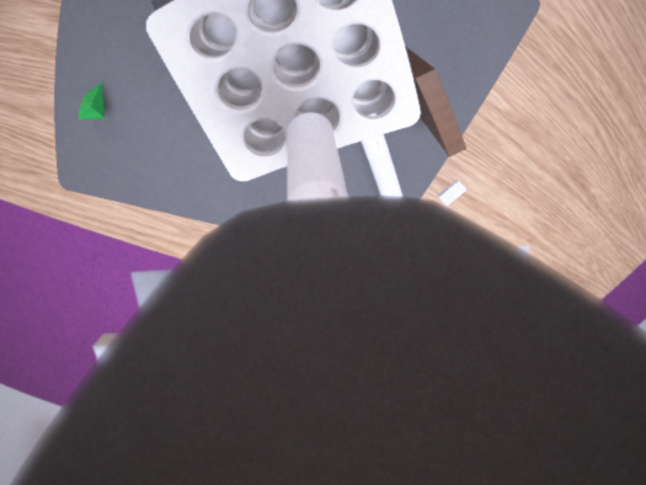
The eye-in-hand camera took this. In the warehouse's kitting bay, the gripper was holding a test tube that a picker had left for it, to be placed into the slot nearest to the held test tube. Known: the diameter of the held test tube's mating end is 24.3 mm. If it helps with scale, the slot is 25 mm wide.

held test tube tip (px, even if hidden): (309, 132)
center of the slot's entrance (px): (318, 119)
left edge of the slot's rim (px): (297, 122)
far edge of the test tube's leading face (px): (312, 149)
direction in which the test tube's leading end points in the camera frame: [-0.08, -0.73, 0.67]
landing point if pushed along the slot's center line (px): (308, 120)
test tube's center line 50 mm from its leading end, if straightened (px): (315, 183)
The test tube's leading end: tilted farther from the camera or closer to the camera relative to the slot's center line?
closer
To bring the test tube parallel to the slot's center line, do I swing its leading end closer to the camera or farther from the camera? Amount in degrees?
farther, 2°
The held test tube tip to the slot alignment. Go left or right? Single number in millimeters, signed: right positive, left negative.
5.7
